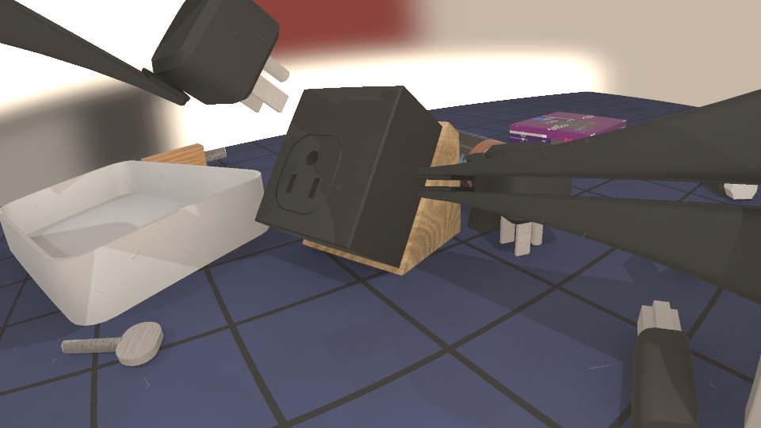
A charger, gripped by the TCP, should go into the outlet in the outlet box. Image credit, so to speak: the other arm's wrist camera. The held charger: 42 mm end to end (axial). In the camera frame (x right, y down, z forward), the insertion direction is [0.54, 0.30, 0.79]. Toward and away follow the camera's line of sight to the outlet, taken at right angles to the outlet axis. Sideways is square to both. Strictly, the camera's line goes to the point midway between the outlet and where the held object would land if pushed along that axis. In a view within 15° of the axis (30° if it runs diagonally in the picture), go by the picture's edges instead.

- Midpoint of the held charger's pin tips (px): (278, 91)
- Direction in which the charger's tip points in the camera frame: [0.52, 0.32, 0.79]
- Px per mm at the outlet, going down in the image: 2.7
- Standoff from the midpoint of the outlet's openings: 25.5 mm
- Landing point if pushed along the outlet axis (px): (325, 124)
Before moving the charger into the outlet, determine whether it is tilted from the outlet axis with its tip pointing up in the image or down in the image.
Down
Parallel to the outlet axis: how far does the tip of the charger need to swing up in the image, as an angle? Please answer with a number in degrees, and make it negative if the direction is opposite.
2
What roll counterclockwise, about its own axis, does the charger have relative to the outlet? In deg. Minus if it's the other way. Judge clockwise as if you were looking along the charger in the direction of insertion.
-1
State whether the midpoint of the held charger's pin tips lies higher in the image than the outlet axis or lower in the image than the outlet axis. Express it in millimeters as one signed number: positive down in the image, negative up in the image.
-19.2
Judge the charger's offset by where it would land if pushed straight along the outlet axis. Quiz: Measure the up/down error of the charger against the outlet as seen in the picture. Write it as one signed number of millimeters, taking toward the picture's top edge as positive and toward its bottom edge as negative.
+19.2 mm
